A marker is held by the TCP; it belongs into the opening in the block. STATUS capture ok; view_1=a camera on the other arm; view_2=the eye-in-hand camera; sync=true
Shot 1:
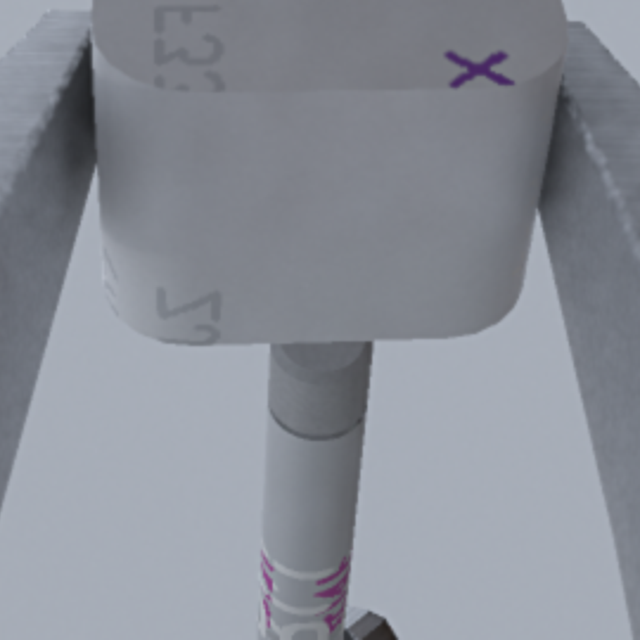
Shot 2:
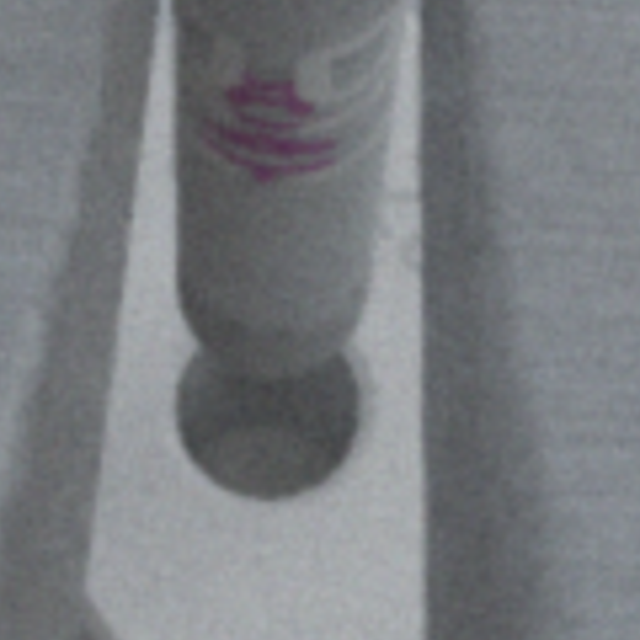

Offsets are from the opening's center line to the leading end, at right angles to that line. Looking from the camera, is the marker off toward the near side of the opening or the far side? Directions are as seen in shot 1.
Far side
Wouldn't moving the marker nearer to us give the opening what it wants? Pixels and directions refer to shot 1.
Yes
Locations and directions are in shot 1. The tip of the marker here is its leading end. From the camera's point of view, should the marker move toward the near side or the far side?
Toward the near side.
